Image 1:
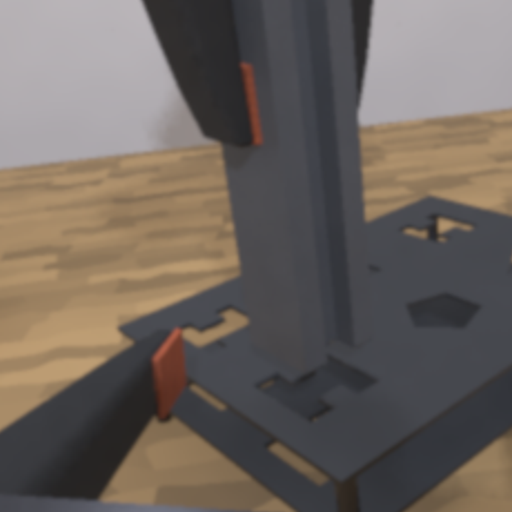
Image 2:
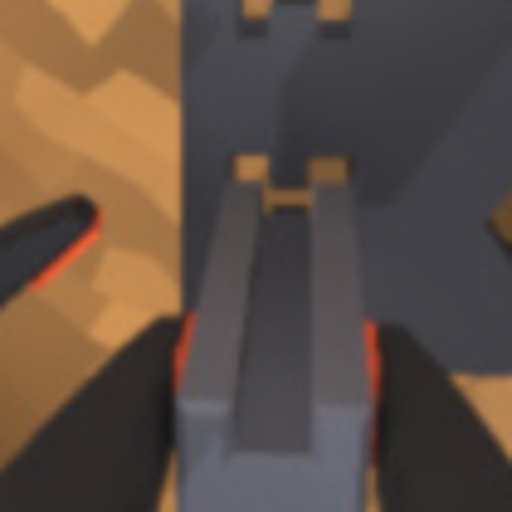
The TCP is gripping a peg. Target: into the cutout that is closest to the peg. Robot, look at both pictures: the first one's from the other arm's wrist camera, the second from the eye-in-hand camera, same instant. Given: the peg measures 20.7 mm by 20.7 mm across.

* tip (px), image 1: [312, 344]
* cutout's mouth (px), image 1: [316, 382]
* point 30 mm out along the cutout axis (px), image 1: [303, 271]
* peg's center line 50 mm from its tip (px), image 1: [289, 136]
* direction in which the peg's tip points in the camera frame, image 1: [0.08, 0.90, 0.44]
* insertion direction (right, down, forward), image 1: [0.09, 0.89, 0.44]
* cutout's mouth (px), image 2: [288, 215]
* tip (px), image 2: [286, 235]
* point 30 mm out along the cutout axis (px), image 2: [282, 276]
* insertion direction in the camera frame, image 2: [0.10, -0.34, 0.93]
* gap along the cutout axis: 10.8 mm
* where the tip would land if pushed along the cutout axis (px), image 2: [288, 215]
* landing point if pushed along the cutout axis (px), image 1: [317, 382]
